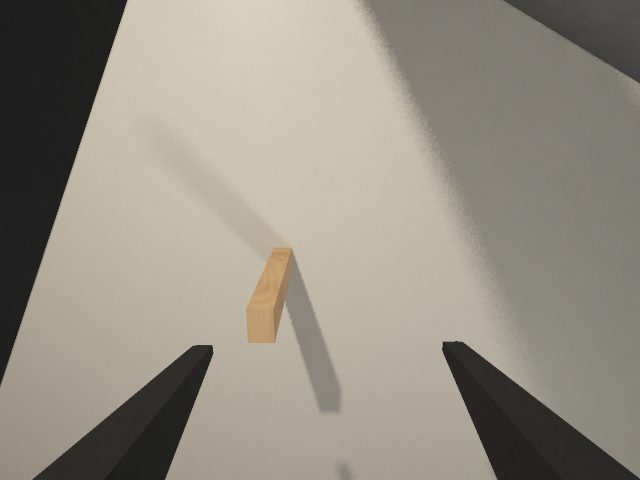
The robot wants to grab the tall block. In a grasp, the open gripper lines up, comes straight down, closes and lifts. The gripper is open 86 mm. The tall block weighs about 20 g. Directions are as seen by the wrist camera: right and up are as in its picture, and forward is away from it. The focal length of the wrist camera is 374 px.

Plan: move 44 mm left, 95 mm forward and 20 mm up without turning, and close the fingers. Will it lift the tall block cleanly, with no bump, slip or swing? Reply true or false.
true

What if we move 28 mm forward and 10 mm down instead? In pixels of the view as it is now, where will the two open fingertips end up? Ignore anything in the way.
[230, 352] and [421, 349]

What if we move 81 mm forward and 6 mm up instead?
[251, 298] and [397, 296]
